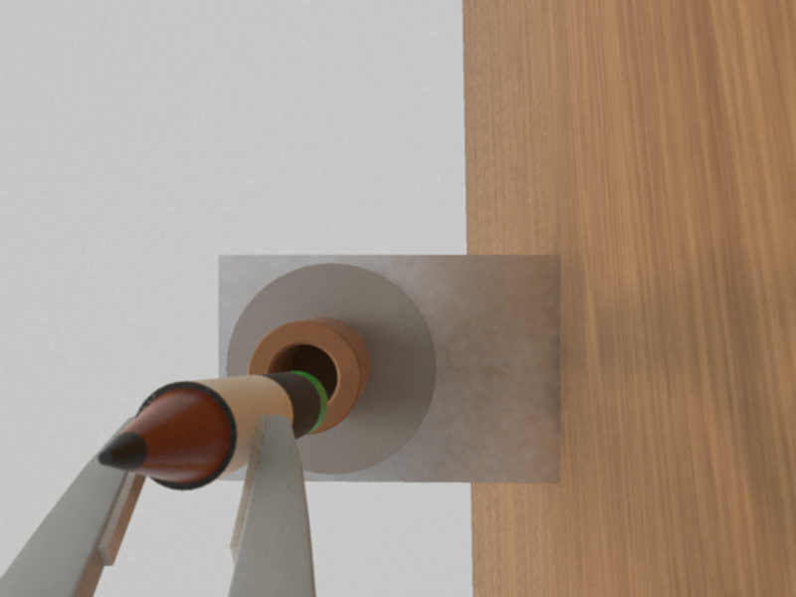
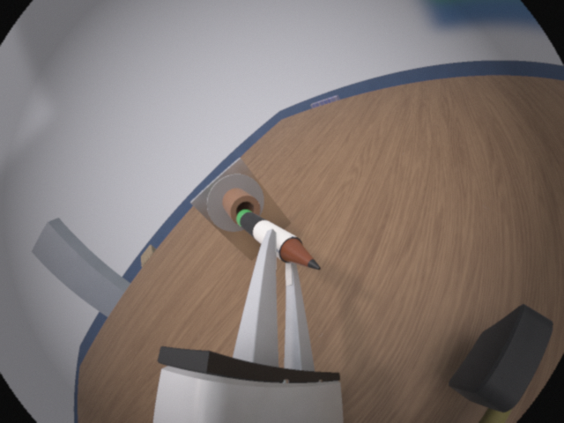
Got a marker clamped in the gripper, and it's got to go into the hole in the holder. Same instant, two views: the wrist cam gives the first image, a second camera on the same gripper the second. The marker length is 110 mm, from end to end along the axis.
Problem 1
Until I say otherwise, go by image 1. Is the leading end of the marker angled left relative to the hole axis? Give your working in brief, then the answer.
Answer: Leading end at (296, 403)
50 mm back along its center line: (243, 418)
If it were straight, that would be at (255, 439)
The difference has a component of 11.9 px left
At about 4.88 px/mm, that's 11.9 / 4.88 = 2.4 mm
Its back end leans asin(2.4 / 50) = 3° that way, so its leading end points right
Answer: no
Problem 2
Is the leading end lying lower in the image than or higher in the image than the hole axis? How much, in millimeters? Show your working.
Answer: Leading end at (296, 403), hole at (303, 378)
Gap along the axis ≈ 11.1 mm
Pushed straight in, it lands at (303, 397)
Its miss has a component of 19.7 px down in the image
Scale that way ≈ 3.5 px/mm
Offset = 19.7 / 3.5 = 5.6 mm
Answer: 5.6 mm lower
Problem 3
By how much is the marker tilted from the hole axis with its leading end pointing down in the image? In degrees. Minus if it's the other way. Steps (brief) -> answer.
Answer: Leading end at (296, 403)
50 mm back along its center line: (243, 418)
If it were straight, that would be at (255, 439)
The difference has a component of 20.5 px up in the image
At about 4.91 px/mm, that's 20.5 / 4.91 = 4.2 mm
Its back end leans asin(4.2 / 50) = 5° that way, so its leading end points down in the image
Answer: 5
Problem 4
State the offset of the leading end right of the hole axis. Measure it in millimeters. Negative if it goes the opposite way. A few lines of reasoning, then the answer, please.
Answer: Leading end at (296, 403), hole at (303, 378)
Gap along the axis ≈ 11.1 mm
Pushed straight in, it lands at (303, 397)
Its miss has a component of 0.7 px left
Scale that way ≈ 3.48 px/mm
Offset = 0.7 / 3.48 = 0.2 mm
Answer: -0.2
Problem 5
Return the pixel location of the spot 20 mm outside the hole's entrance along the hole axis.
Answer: (291, 386)
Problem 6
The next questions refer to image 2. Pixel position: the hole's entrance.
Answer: (245, 211)
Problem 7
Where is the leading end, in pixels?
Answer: (244, 218)
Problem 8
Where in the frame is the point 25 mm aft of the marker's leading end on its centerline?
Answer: (254, 225)
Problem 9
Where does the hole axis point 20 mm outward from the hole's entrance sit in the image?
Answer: (252, 217)
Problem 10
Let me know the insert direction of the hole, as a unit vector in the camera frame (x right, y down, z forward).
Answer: [-0.44, -0.28, 0.85]
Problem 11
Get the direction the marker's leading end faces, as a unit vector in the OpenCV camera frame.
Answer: [-0.48, -0.19, 0.86]
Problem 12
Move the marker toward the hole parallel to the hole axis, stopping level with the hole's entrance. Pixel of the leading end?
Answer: (241, 214)
